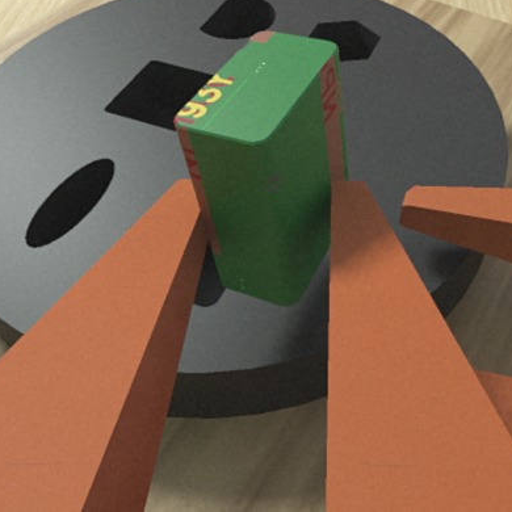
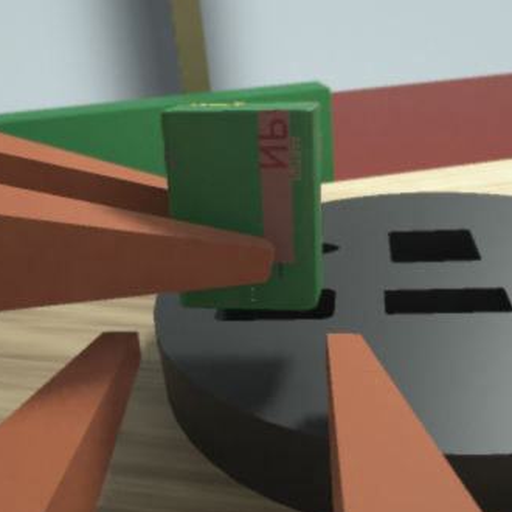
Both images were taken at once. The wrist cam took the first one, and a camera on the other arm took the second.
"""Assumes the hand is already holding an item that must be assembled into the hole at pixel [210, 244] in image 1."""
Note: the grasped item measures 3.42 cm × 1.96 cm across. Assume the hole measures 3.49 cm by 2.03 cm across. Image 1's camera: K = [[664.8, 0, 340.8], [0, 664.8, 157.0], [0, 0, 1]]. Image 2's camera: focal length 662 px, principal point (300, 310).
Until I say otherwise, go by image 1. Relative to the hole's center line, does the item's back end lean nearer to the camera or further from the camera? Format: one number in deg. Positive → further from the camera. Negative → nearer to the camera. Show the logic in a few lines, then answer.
Bottom at (289, 242)
30 mm back along its center line: (272, 145)
If it were straight, that would be at (283, 151)
The difference has a component of 8.0 px further from the camera
At about 3.4 px/mm, that's 8.0 / 3.4 = 2.4 mm
Its back end leans asin(2.4 / 30) = 5° that way, so its bottom points nearer to the camera
Final answer: 5
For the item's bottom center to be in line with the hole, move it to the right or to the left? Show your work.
Bottom at (289, 242), hole at (210, 244)
Gap along the axis ≈ 14.7 mm
Pushed straight in, it lands at (291, 278)
Its miss has a component of 76.0 px to the right
Scale that way ≈ 3.95 px/mm
Offset = 76.0 / 3.95 = 19.2 mm
Final answer: Left
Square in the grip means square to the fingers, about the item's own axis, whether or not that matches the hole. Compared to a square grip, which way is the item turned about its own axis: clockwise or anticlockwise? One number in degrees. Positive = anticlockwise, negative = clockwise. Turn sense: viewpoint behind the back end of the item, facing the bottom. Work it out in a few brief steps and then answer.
Across its bottom, its midline runs from (252, 232) to (327, 253)
Square in the fingers, that would run from (247, 244) to (330, 240)
So it's rolled about 23° clockwise
Final answer: -23
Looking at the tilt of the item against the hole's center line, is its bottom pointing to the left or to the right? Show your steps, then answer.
Bottom at (289, 242)
30 mm back along its center line: (272, 145)
If it were straight, that would be at (283, 151)
The difference has a component of 9.7 px to the left
At about 4.9 px/mm, that's 9.7 / 4.9 = 2.0 mm
Its back end leans asin(2.0 / 30) = 4° that way, so its bottom points to the right
Final answer: Right
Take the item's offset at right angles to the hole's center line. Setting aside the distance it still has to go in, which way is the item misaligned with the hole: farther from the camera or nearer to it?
Nearer
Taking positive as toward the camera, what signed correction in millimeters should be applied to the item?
-14.6 mm
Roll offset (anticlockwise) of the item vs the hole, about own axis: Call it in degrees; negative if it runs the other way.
-3
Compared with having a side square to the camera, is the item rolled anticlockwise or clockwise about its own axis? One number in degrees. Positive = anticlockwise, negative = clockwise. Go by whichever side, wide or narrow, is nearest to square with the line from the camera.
-34
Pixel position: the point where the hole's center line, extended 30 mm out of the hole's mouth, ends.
(193, 164)
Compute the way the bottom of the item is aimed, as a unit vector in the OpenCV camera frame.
[0.07, 0.75, 0.66]
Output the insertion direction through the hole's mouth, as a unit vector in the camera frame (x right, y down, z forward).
[-0.01, 0.71, 0.70]
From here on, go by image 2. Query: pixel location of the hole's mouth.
(276, 304)
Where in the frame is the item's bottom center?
(252, 295)
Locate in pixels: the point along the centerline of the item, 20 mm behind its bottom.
(248, 218)
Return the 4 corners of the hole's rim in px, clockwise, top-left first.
(224, 290), (336, 288), (333, 319), (211, 321)
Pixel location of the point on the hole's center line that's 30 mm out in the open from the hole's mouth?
(267, 207)
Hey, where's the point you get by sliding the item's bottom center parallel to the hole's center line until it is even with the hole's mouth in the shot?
(258, 345)
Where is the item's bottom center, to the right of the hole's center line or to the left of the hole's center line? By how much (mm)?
6.2 mm left
